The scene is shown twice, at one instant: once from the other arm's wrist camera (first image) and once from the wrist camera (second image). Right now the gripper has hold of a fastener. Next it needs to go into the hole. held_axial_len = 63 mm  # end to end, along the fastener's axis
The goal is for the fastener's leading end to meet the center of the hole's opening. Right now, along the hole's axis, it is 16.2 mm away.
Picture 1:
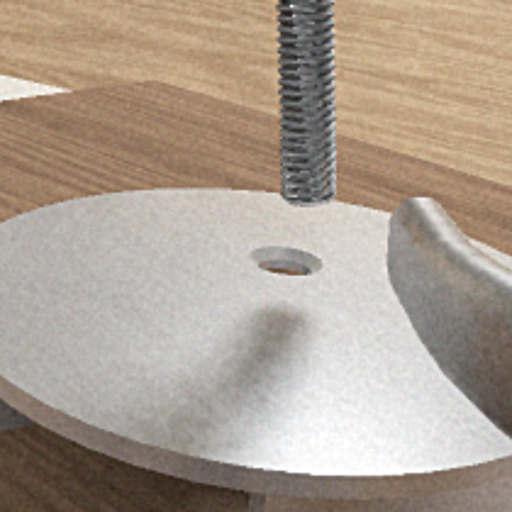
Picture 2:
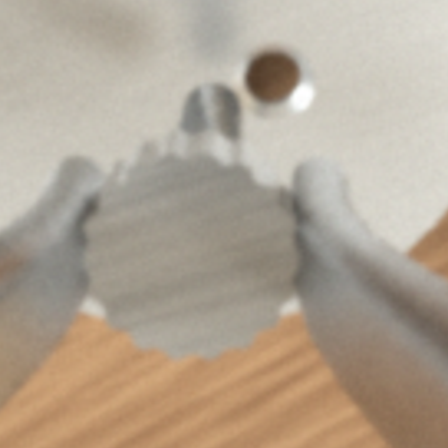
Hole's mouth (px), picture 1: [285, 260]
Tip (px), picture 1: [308, 197]
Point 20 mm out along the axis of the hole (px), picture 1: [298, 158]
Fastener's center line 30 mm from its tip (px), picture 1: [305, 27]
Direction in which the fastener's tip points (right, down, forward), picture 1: [0.06, 0.92, 0.38]
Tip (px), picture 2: [213, 111]
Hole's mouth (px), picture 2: [273, 82]
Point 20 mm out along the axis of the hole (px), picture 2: [279, 128]
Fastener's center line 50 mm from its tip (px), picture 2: [197, 217]
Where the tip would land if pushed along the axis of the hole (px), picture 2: [213, 74]
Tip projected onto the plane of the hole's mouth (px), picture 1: [296, 283]

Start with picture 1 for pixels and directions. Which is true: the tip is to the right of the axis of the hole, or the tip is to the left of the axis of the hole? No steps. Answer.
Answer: Right

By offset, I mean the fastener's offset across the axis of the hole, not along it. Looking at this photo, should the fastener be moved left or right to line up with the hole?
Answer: It should be moved left.

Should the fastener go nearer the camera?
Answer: No

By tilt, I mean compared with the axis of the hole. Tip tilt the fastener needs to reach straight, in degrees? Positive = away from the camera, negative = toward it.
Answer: -5°

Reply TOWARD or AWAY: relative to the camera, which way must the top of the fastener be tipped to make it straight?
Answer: AWAY

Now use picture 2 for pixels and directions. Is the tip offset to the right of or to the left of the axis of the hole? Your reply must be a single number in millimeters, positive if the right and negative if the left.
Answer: -10.5

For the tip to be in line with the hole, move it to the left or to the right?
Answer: Right
